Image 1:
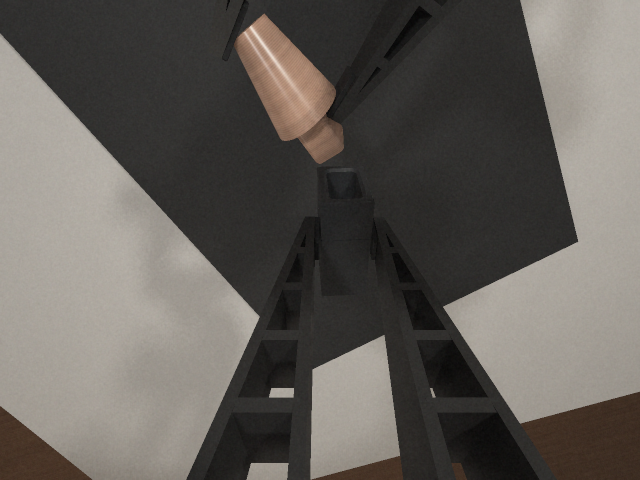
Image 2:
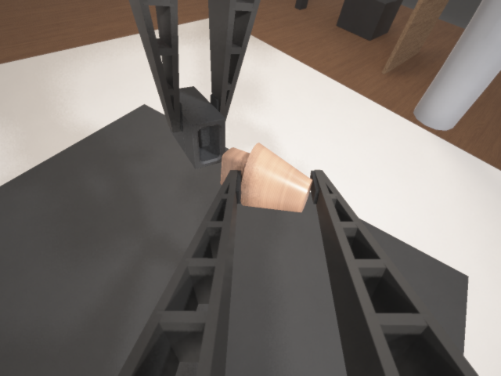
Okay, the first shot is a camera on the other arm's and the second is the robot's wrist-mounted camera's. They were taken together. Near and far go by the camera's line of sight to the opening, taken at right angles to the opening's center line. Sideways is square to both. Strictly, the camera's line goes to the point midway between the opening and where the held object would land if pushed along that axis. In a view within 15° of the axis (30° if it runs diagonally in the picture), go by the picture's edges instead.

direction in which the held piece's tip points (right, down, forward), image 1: [0.56, 0.64, 0.53]
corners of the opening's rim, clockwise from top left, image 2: [198, 129], [220, 125], [220, 158], [200, 163]

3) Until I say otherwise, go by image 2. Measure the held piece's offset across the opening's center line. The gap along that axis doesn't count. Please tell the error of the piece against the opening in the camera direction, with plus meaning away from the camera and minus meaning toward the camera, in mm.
+8.6 mm

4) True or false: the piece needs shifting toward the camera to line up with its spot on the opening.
True
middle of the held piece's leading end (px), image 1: [330, 145]
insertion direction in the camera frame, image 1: [0.00, 0.78, 0.62]
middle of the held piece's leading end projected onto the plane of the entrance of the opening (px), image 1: [330, 172]
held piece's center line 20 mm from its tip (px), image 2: [261, 179]
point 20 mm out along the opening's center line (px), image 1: [346, 126]

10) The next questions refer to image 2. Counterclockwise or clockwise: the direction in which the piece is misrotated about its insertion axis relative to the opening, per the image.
clockwise
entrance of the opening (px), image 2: [210, 144]

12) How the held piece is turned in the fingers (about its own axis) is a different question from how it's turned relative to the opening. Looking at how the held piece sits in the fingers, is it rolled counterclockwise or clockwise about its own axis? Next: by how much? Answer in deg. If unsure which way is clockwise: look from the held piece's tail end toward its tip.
18° clockwise

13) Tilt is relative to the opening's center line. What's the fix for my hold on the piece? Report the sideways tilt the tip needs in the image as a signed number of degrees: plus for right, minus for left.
28°

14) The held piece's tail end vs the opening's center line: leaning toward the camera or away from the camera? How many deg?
20° away

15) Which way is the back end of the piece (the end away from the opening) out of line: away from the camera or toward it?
Away from the camera
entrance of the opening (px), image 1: [343, 182]
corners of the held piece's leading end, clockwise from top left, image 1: [319, 142], [342, 127], [344, 149], [318, 165]
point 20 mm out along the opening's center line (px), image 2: [227, 166]
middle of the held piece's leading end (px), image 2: [226, 166]
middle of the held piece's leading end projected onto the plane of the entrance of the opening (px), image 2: [217, 155]
